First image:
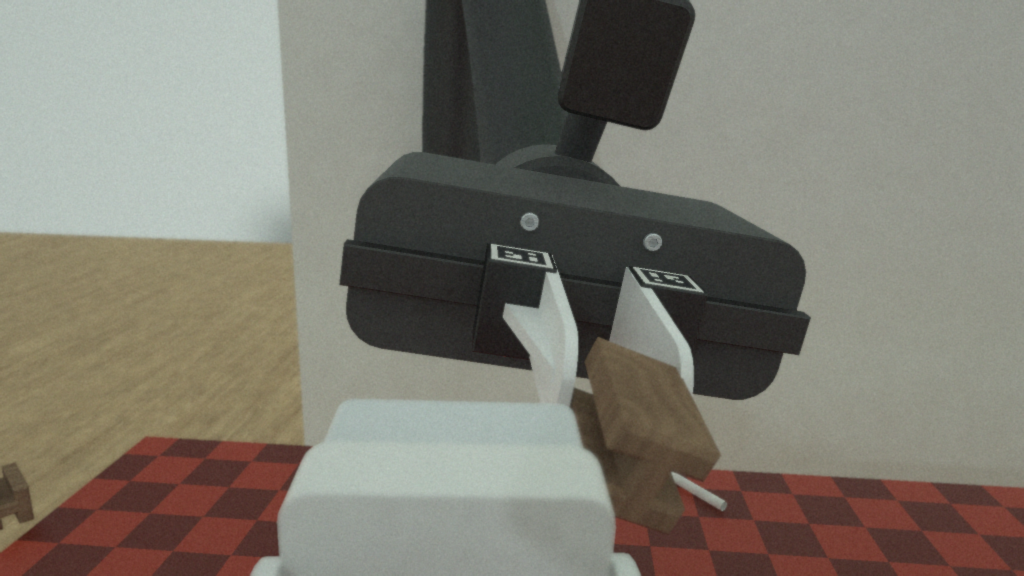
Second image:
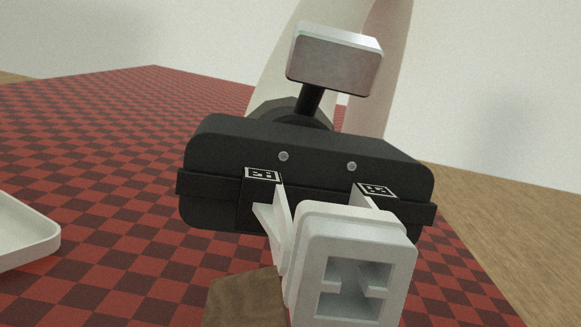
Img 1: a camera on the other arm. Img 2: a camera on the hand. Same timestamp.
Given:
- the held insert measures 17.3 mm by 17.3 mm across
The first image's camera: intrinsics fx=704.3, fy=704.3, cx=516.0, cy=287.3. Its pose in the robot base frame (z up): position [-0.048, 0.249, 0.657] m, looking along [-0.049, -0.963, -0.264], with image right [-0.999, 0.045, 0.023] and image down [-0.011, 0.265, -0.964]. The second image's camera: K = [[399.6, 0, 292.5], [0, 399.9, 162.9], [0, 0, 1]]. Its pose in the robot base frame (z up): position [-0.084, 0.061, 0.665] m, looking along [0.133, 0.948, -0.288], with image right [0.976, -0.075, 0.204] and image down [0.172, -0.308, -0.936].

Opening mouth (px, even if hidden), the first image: (454, 501)
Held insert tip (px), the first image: (648, 484)
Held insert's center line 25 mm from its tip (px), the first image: (620, 398)
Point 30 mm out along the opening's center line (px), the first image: (461, 403)
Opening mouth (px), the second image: (354, 291)
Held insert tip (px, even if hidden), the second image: (250, 299)
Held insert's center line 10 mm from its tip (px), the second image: (250, 320)
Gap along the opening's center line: 7.5 mm
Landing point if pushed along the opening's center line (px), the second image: (251, 284)
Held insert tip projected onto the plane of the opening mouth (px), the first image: (659, 513)
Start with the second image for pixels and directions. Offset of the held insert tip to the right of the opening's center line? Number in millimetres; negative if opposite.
-28.8
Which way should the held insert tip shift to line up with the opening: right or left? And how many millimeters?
Right, 28.8 mm
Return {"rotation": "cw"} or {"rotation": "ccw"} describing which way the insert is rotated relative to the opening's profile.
{"rotation": "ccw"}
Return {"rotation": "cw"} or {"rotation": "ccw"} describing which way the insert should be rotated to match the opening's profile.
{"rotation": "cw"}
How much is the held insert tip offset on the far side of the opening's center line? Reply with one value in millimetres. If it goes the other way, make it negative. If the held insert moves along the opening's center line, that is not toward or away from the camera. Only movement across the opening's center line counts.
-9.1
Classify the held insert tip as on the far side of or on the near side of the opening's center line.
Near side
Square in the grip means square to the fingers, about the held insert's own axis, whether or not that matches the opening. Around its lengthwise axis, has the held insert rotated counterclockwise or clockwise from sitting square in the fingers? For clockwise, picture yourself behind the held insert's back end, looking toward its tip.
Counterclockwise
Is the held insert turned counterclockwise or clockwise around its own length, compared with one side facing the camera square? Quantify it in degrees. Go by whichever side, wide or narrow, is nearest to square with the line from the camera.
Counterclockwise, 13 degrees
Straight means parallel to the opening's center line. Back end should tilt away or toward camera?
away
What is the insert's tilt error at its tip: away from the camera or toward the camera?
The tip is off by 4° away from the camera.
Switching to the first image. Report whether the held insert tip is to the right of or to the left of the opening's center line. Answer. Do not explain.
Right
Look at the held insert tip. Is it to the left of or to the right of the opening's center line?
Right
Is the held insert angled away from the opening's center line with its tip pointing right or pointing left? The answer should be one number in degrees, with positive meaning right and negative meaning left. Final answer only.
-1
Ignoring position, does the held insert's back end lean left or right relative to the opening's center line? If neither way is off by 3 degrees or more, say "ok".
ok
